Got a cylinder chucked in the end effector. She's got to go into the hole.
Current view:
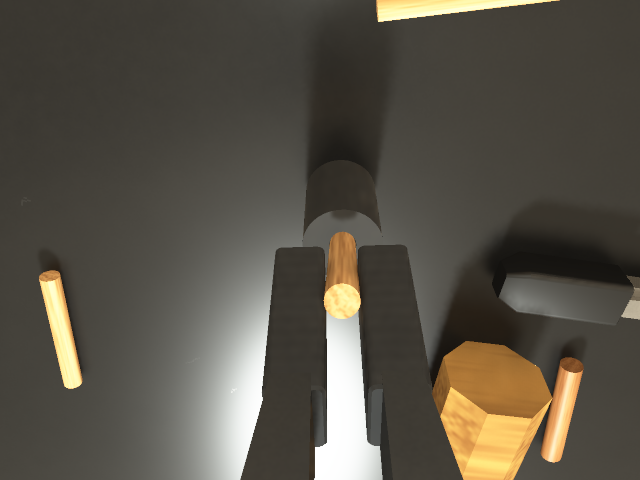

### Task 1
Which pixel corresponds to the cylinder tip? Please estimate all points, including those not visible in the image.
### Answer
[342, 244]
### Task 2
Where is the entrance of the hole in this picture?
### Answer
[342, 244]
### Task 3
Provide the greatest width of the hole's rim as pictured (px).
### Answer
27
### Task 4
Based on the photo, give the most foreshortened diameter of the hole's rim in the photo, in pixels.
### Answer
23
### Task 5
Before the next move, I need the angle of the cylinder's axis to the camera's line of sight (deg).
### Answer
12.1
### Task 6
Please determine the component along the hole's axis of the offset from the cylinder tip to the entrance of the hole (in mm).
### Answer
4.2
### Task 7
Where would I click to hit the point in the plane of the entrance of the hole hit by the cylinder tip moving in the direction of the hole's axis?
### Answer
[342, 235]
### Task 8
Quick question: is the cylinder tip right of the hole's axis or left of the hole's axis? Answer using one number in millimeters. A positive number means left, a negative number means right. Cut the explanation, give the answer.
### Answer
0.0
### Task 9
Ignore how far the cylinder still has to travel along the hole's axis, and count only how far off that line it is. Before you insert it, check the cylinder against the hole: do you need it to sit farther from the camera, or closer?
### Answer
Farther
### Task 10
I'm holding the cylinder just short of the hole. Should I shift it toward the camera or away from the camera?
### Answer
I should shift it away from the camera.
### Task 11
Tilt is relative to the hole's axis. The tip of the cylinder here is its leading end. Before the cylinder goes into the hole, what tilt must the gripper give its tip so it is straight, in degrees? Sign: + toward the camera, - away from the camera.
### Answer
+19.7°
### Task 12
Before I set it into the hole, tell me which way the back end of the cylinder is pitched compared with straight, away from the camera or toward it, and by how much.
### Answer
Toward the camera by 19.7°
